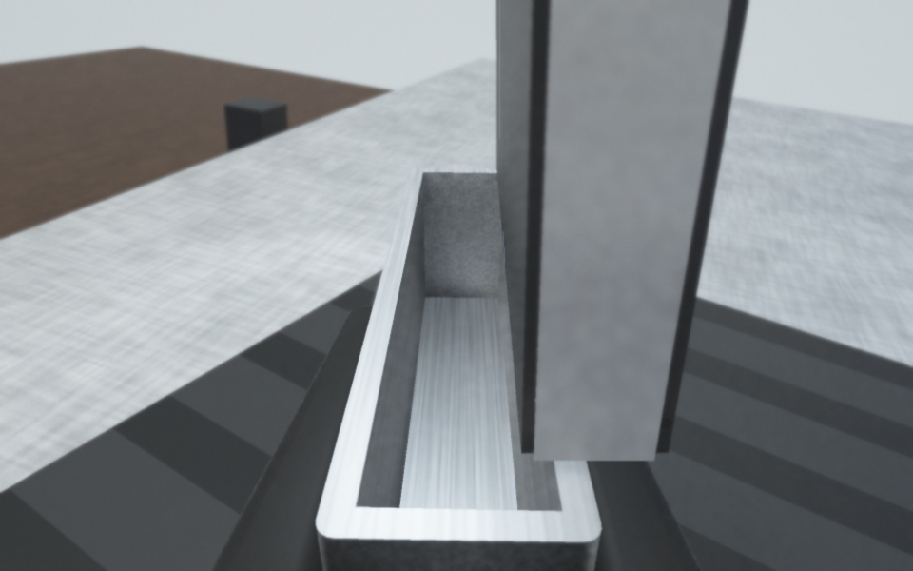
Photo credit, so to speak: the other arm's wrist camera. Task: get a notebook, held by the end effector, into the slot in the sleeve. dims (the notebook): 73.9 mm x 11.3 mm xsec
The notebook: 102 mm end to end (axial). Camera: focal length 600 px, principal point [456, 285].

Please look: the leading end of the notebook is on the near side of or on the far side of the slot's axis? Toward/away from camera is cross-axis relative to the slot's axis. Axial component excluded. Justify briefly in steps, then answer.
Leading end at [546, 256], slot at [462, 267]
Gap along the axis ≈ 0.6 mm
Pushed straight in, it lands at [546, 260]
Its miss has a component of 11.1 px to the far side
Scale that way ≈ 3.41 px/mm
Offset = 11.1 / 3.41 = 3.3 mm
=> Far side
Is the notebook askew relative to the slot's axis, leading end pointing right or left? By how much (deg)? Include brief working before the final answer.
Leading end at [546, 256]
20 mm back along its center line: [553, 101]
If it were straight, that would be at [560, 101]
The difference has a component of 7.3 px left
At about 8.66 px/mm, that's 7.3 / 8.66 = 0.8 mm
Its back end leans asin(0.8 / 20) = 2° that way, so its leading end points right
=> 2 degrees right
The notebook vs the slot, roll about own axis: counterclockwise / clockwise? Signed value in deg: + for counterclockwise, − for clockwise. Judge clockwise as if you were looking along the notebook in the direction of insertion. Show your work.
Across its leading end, its midline runs from [509, 256] to [584, 255]
Matched to the slot, that would run from [509, 257] to [584, 255]
So it's rolled about 1° clockwise
=> -1
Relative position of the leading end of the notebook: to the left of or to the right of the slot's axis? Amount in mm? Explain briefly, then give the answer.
Leading end at [546, 256], slot at [462, 267]
Gap along the axis ≈ 0.6 mm
Pushed straight in, it lands at [546, 260]
Its miss has a component of 83.6 px right
Scale that way ≈ 7.65 px/mm
Offset = 83.6 / 7.65 = 10.9 mm
=> 10.9 mm right
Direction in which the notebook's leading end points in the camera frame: [0.03, 0.88, 0.47]
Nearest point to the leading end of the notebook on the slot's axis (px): [462, 263]
